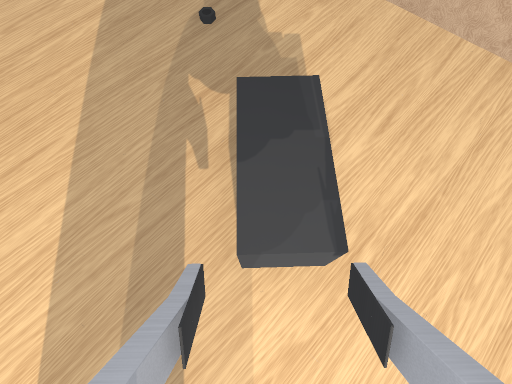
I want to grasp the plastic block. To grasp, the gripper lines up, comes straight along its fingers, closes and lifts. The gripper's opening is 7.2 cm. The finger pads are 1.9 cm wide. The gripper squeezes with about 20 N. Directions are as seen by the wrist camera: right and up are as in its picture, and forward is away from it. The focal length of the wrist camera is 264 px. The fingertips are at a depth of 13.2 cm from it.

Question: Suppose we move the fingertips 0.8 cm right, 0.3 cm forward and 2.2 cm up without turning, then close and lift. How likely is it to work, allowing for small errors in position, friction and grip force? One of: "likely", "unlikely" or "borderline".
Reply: unlikely

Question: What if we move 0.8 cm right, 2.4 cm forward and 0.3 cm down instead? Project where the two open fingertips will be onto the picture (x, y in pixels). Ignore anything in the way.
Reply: (225, 271) and (347, 270)

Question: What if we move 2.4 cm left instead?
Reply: (156, 280) and (301, 279)

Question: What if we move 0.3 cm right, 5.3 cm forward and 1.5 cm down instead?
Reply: (222, 275) and (326, 275)

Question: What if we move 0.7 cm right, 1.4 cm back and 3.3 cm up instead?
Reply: (215, 217) and (377, 216)

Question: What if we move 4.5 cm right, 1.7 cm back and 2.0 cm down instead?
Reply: (300, 338) and (466, 337)

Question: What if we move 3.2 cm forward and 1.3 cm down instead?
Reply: (214, 283) and (331, 283)
